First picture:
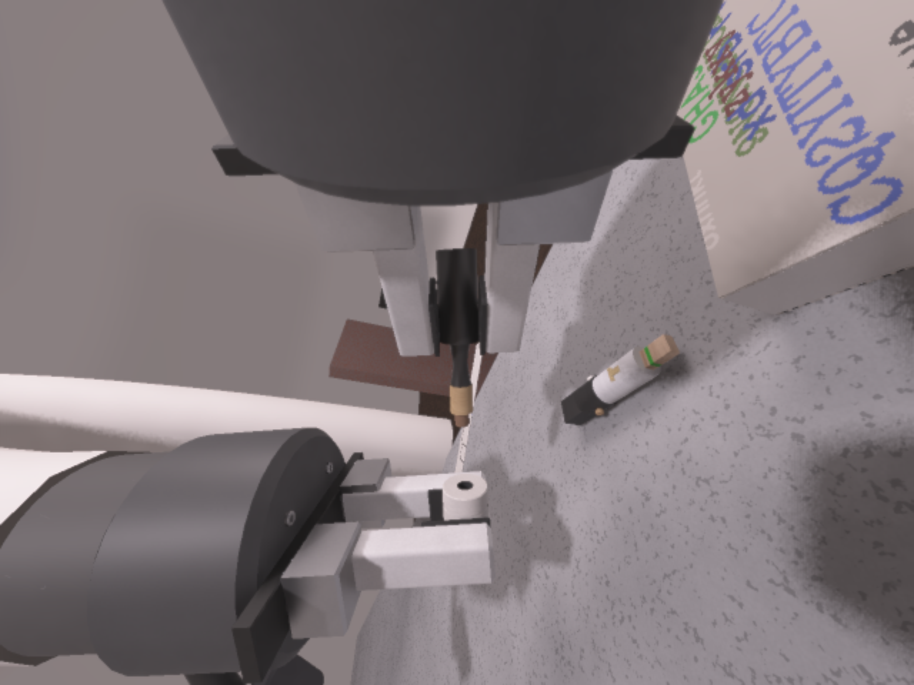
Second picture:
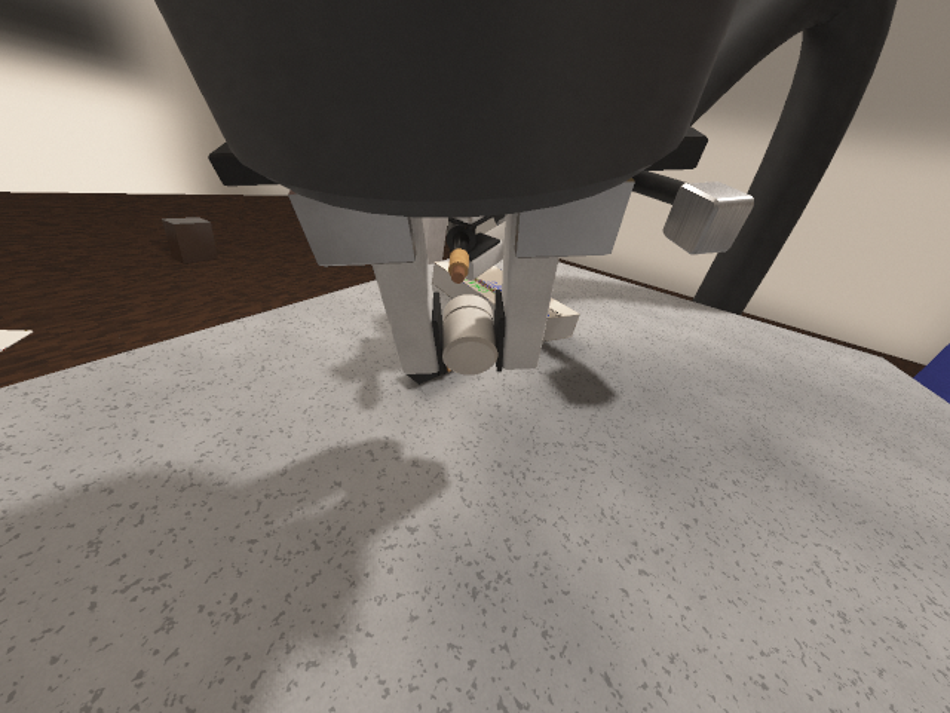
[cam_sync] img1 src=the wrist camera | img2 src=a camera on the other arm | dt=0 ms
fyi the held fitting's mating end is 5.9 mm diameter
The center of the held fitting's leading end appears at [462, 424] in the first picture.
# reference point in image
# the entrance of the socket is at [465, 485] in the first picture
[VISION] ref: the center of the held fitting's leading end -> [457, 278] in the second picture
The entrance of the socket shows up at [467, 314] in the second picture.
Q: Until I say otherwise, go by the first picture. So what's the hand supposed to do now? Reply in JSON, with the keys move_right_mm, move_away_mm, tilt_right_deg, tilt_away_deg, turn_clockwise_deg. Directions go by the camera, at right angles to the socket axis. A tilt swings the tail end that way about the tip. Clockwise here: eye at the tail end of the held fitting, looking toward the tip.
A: {"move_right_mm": 0.1, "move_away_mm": -3.5, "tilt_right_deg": 0, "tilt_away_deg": 4, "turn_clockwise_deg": 0}
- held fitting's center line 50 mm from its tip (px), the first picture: [457, 301]
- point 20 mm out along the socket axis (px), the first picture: [463, 439]
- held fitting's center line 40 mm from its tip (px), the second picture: [461, 235]
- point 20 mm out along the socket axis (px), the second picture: [466, 284]
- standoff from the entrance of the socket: 24.8 mm
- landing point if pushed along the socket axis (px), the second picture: [458, 314]
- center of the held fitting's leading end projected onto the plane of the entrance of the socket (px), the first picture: [464, 480]
